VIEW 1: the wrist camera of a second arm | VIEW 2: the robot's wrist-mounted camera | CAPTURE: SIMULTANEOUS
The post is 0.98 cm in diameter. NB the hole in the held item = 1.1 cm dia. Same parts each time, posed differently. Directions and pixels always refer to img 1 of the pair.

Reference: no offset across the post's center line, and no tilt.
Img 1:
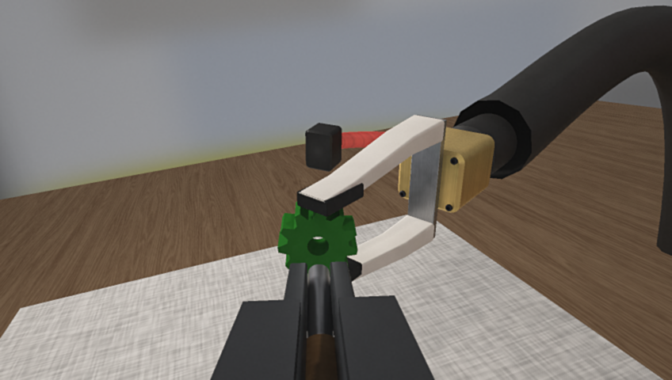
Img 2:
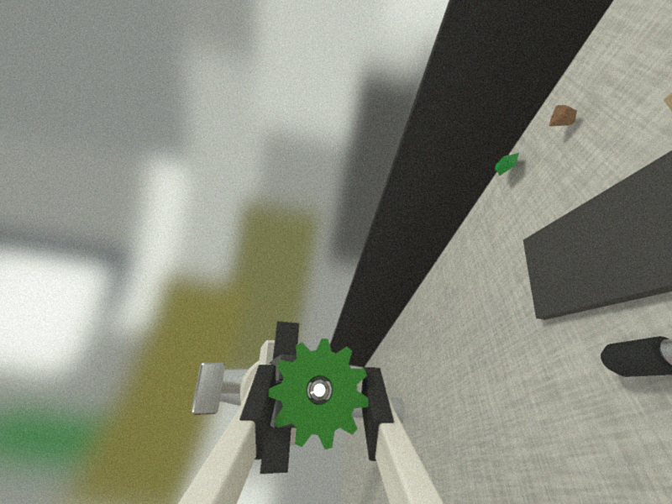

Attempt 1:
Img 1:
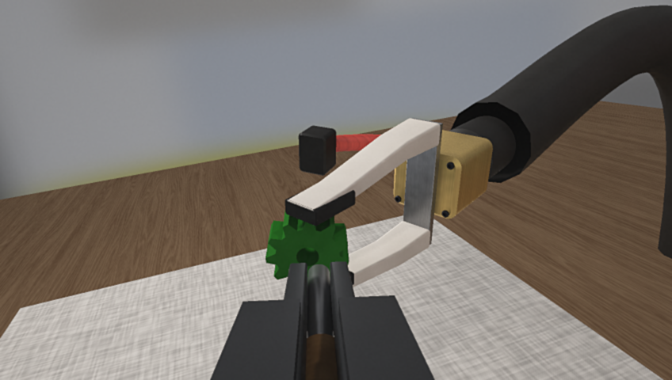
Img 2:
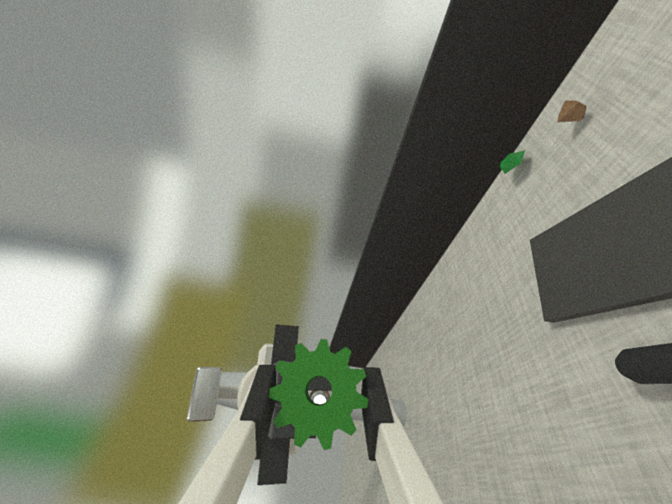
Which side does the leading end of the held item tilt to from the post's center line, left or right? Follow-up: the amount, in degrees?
left, 1 degree
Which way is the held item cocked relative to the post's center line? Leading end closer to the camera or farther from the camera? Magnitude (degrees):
farther, 3 degrees
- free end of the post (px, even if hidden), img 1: [318, 270]
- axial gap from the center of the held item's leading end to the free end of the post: 11.9 mm

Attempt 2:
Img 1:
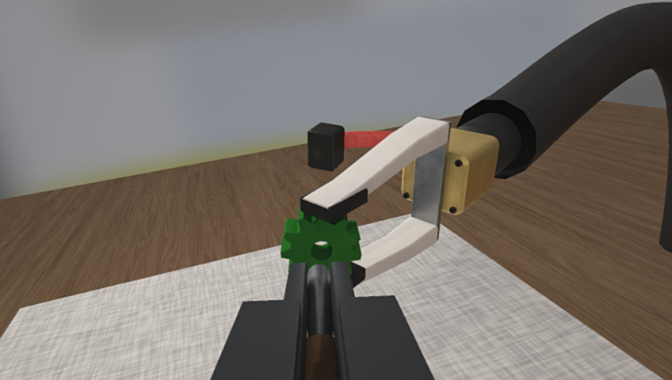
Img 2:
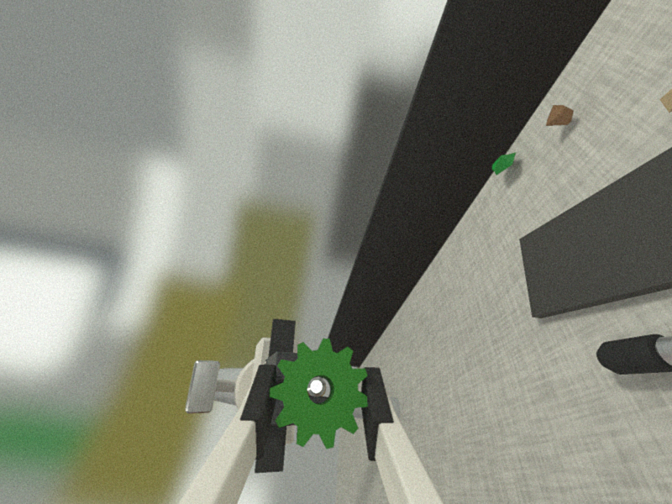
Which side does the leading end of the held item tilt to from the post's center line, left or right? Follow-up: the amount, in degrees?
0 degrees
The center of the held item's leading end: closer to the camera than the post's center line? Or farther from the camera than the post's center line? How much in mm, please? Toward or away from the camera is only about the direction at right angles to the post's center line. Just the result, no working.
farther, 0.8 mm
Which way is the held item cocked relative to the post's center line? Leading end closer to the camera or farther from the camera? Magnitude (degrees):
closer, 3 degrees
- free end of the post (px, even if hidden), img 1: [318, 270]
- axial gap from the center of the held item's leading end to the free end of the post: 18.0 mm

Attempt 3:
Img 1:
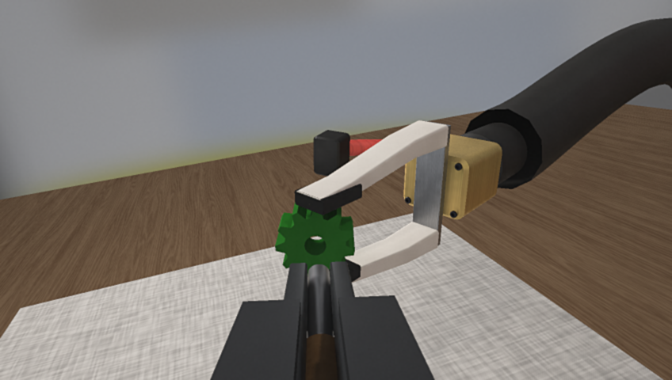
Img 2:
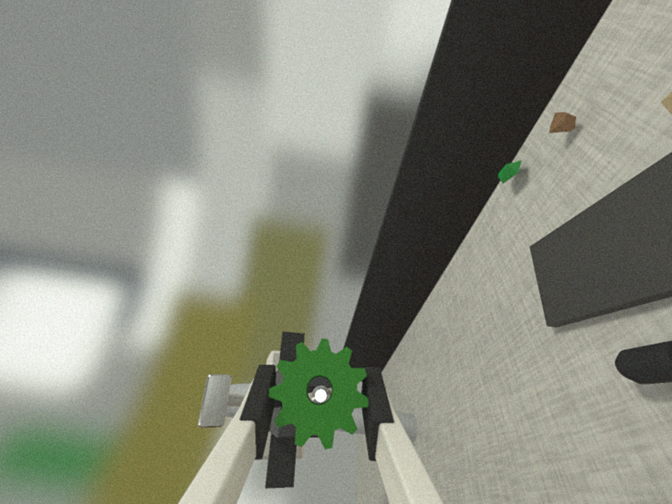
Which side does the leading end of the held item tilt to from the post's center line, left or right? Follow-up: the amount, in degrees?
left, 3 degrees
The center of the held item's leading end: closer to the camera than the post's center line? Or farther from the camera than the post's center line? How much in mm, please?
farther, 0.1 mm
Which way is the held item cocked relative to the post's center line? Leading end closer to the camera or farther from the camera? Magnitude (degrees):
closer, 2 degrees
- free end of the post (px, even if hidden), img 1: [318, 270]
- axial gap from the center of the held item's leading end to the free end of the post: 22.2 mm

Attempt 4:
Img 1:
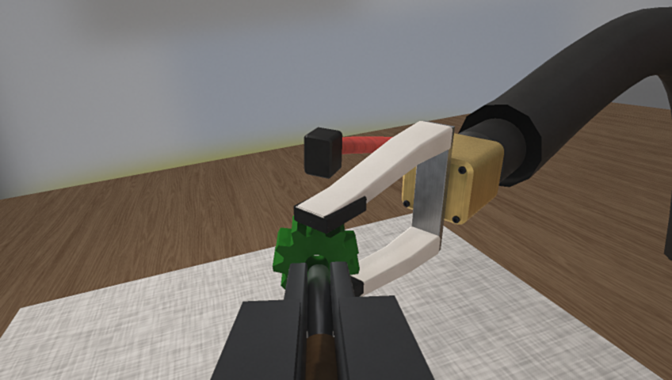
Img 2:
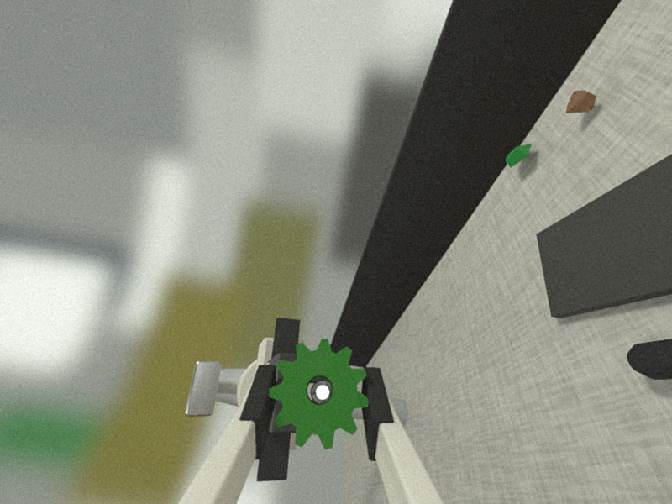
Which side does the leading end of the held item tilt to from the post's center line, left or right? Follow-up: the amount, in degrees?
0 degrees
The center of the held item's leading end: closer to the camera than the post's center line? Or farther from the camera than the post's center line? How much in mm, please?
closer, 1.5 mm
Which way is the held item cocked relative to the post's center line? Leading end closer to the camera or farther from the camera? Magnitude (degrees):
0 degrees
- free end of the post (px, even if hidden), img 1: [318, 270]
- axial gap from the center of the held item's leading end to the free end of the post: 2.6 mm
